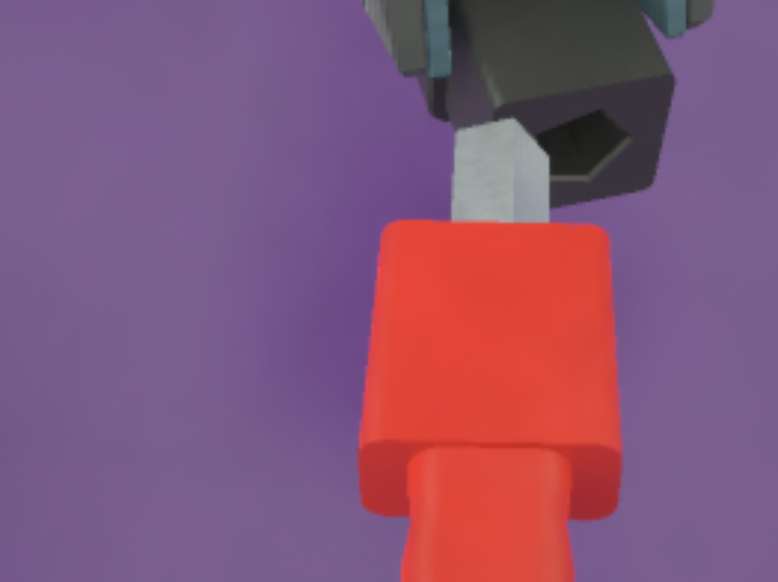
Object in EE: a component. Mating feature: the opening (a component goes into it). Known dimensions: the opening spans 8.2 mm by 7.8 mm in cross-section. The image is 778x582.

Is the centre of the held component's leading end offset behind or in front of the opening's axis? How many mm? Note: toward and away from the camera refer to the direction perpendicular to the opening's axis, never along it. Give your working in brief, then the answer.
Leading end at [497, 152], opening at [577, 149]
Gap along the axis ≈ 3.4 mm
Pushed straight in, it lands at [484, 118]
Its miss has a component of 63.2 px toward the viewer
Scale that way ≈ 7.86 px/mm
Offset = 63.2 / 7.86 = 8.0 mm
So: 8.0 mm in front

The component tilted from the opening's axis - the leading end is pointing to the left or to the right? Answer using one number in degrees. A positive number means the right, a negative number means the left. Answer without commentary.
14

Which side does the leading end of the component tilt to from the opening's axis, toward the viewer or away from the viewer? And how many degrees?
14 degrees away

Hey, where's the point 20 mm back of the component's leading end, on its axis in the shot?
[492, 360]

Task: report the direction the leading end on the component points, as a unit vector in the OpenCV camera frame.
[0.01, -0.64, 0.77]

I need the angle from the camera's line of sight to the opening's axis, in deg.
54

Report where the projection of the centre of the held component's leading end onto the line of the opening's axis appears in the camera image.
[591, 182]

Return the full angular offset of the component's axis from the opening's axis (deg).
20
